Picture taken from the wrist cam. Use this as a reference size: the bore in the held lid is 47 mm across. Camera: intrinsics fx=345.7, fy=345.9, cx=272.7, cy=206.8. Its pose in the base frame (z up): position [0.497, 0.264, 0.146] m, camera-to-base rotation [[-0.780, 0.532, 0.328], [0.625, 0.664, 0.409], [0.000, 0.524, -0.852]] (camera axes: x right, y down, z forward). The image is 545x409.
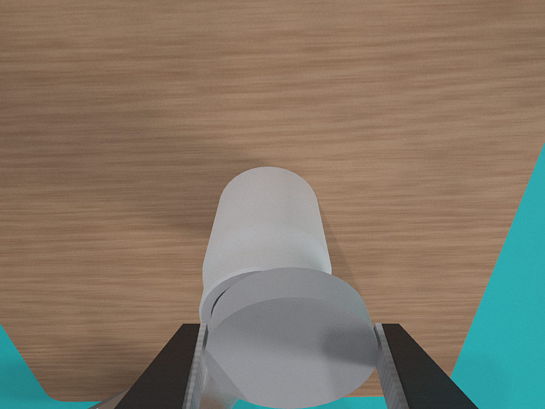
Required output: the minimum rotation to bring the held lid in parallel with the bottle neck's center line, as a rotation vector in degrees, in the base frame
[-1, 1, 0]
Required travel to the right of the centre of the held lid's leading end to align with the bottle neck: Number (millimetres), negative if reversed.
-7.7
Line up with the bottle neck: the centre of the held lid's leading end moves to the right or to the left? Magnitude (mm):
Left, 7.7 mm
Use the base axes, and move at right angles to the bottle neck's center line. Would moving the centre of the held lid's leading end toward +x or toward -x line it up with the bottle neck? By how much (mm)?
+x, 6.0 mm
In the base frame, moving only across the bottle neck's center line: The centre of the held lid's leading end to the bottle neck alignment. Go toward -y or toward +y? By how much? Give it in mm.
-y, 4.8 mm
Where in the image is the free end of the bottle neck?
(266,319)
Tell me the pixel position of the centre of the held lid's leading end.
(289,327)
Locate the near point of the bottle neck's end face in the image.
(264,270)
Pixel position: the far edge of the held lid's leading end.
(289,375)
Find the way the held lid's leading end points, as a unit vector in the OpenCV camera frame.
[0.00, -0.51, 0.86]
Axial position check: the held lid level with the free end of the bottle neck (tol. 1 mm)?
No
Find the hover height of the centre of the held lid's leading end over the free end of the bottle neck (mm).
3.2 mm
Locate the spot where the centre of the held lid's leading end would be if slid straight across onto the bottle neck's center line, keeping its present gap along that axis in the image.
(265,327)
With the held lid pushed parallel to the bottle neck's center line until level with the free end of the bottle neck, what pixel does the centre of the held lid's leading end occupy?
(289,319)
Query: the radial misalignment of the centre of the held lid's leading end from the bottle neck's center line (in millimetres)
7.7 mm
